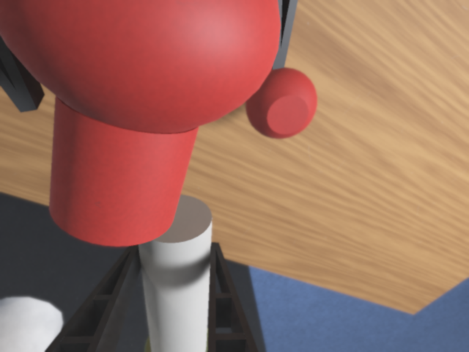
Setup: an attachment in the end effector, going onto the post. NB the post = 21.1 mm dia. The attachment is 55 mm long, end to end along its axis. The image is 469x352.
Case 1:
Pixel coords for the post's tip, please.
[174, 216]
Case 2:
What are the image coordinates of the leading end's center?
[116, 206]
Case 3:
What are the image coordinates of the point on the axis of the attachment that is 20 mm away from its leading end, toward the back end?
[130, 122]
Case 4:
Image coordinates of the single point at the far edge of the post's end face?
[170, 194]
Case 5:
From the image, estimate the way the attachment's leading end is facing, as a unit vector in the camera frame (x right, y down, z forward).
[-0.30, 0.85, 0.44]
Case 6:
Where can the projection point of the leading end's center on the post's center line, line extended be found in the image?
[173, 174]
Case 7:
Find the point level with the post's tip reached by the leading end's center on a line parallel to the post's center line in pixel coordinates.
[123, 252]
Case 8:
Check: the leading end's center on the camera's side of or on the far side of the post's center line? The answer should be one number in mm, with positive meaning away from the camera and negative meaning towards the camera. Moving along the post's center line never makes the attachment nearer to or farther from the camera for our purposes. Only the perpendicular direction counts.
-11
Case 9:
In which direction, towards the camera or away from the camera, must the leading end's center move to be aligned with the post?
Away
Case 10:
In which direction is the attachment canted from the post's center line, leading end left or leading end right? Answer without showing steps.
Left
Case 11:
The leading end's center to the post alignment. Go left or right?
Right
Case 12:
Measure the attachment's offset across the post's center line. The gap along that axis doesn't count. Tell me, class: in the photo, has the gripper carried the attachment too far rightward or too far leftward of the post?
It has carried it too far leftward.
